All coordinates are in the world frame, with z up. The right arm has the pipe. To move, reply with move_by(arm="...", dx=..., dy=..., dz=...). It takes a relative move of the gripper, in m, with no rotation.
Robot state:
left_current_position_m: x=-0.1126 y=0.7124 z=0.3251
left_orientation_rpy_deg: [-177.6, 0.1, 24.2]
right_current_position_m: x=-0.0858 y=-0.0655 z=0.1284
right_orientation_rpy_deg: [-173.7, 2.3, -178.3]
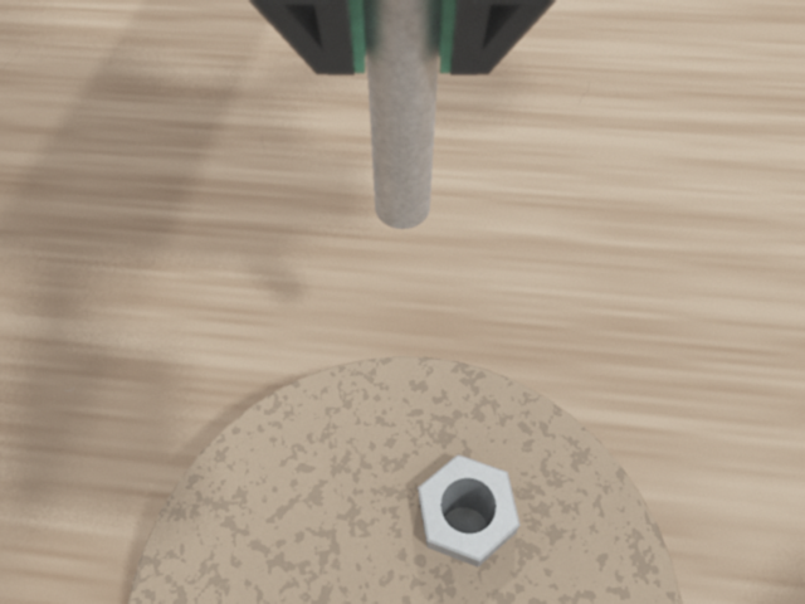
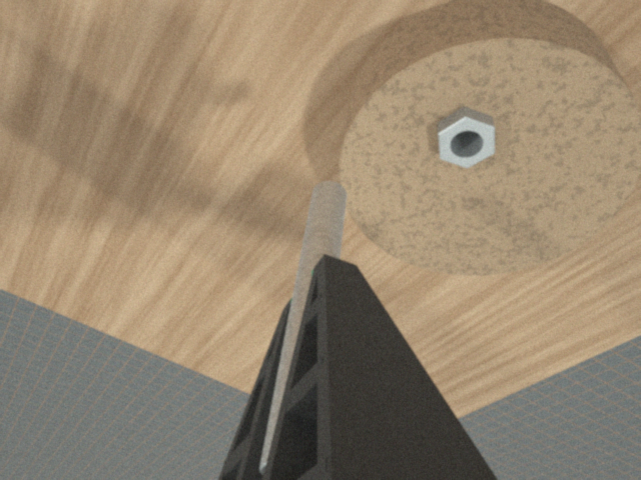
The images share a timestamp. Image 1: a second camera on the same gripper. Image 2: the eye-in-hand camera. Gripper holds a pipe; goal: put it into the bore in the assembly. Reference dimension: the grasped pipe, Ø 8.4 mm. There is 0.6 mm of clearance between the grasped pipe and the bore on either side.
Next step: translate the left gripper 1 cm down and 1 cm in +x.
move_by(arm="left", dx=0.0100, dy=0.0000, dz=-0.0100)

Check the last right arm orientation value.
[-173.7, 2.3, -178.3]

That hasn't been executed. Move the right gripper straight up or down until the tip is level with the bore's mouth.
move_by(arm="right", dx=0.0000, dy=0.0000, dz=-0.0366)
